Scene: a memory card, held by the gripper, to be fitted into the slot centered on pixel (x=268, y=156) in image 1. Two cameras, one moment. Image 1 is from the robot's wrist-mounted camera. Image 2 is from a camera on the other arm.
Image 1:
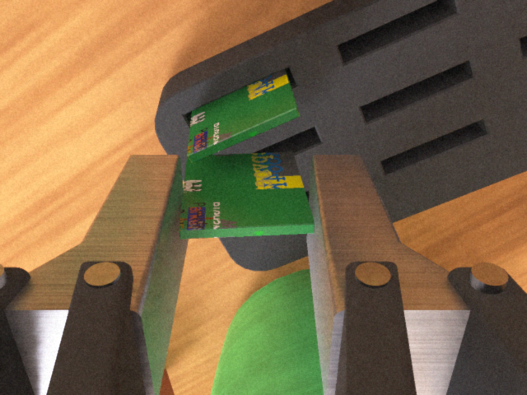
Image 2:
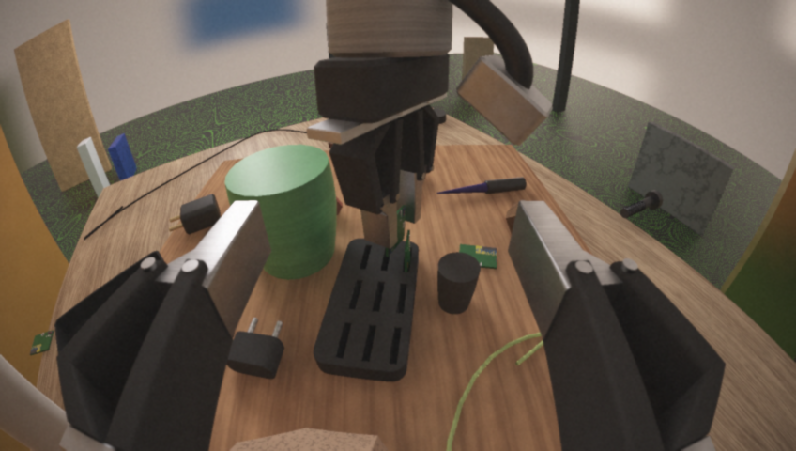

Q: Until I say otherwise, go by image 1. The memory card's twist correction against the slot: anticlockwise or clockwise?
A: The twist correction is anticlockwise.

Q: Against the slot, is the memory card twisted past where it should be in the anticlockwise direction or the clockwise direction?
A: clockwise

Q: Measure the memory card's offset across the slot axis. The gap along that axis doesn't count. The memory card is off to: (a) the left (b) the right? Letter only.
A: a

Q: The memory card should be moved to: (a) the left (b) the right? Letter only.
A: b

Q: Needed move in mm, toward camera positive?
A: -4.4 mm

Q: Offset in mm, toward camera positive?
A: 4.4 mm

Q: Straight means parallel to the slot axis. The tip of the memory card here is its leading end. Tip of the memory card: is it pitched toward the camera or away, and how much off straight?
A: Away, 3°

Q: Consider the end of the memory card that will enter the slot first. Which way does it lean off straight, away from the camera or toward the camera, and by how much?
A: Away from the camera, 3°
